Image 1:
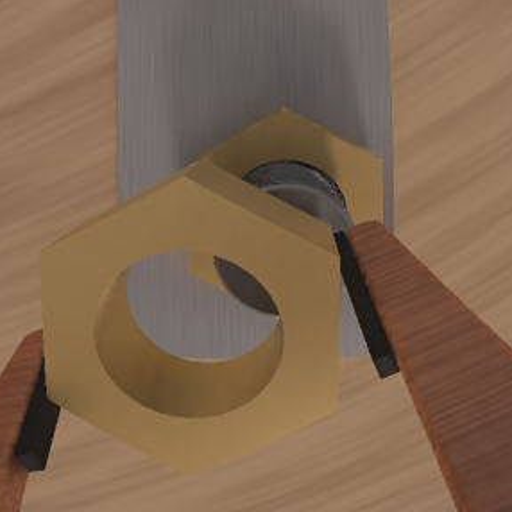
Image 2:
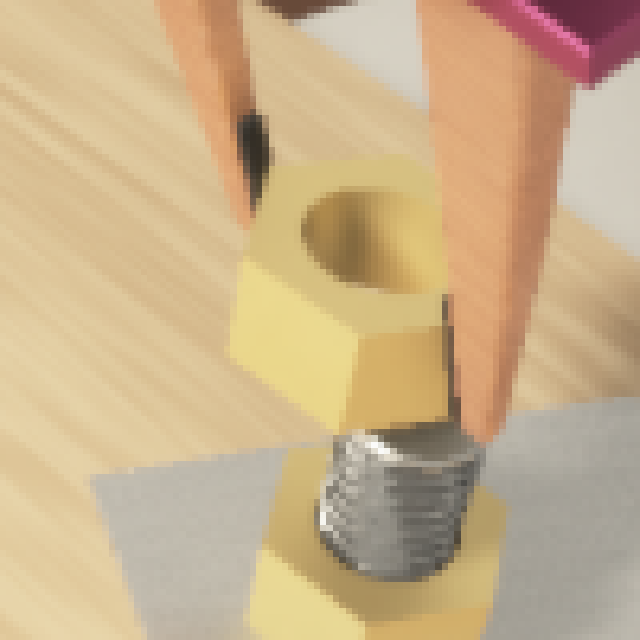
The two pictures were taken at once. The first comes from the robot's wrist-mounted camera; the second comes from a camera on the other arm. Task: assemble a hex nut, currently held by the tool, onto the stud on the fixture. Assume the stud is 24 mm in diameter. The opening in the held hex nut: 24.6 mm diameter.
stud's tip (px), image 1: (285, 253)
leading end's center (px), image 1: (204, 293)
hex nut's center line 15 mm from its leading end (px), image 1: (192, 324)
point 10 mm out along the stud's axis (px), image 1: (285, 269)
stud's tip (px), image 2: (419, 408)
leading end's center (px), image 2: (361, 338)
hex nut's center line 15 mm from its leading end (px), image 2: (377, 266)
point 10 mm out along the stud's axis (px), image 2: (431, 362)
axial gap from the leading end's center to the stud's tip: 4.1 mm
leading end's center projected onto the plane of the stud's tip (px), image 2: (357, 357)
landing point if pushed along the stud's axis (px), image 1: (207, 286)
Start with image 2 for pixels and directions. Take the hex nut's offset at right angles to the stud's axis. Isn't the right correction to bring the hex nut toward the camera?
Yes
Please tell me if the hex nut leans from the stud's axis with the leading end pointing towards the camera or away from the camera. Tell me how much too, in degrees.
0°
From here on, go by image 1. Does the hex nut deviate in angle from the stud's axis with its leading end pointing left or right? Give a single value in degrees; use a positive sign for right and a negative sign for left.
0
